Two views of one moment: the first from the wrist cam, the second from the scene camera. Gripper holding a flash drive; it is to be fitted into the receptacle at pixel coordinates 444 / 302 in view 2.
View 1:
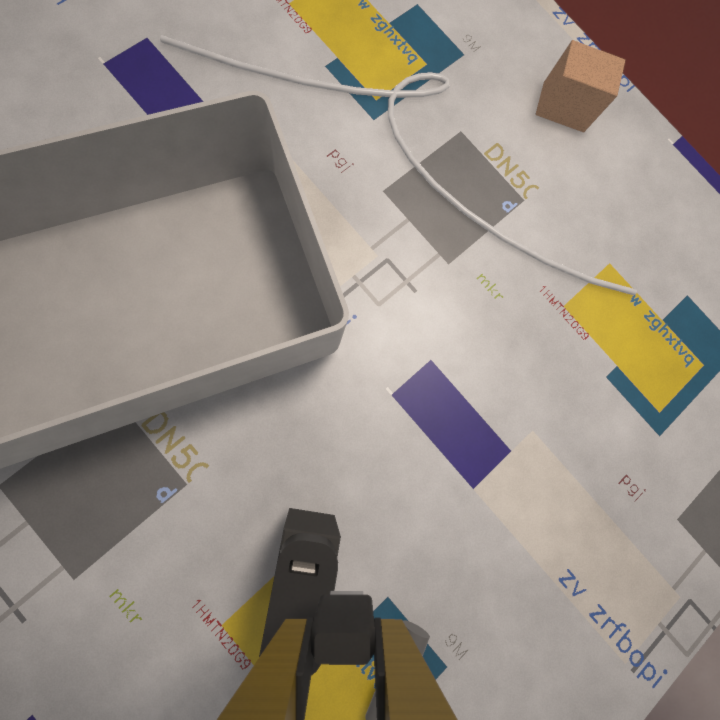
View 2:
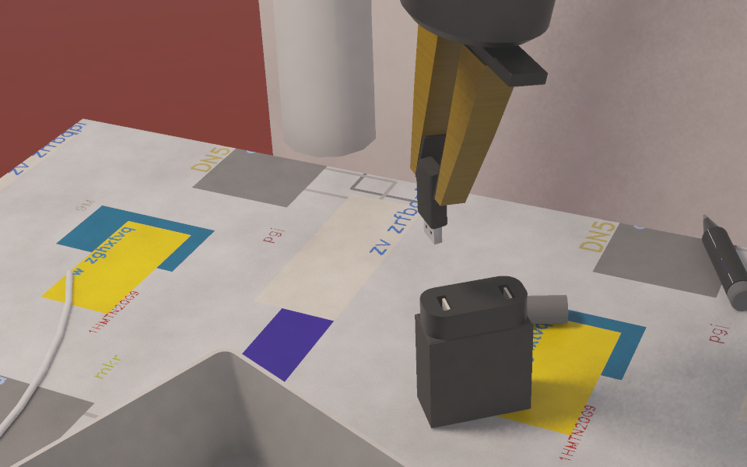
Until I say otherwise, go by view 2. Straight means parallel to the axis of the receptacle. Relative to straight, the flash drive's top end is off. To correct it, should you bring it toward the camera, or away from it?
away
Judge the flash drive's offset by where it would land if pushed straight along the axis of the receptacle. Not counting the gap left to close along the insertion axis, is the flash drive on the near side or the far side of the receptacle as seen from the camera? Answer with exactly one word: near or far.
far
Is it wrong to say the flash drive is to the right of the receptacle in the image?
Yes
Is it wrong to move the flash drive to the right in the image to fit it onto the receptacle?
No
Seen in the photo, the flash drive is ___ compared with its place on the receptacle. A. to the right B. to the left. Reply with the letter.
B
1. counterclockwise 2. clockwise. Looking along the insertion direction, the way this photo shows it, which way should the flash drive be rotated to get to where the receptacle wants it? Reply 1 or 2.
2
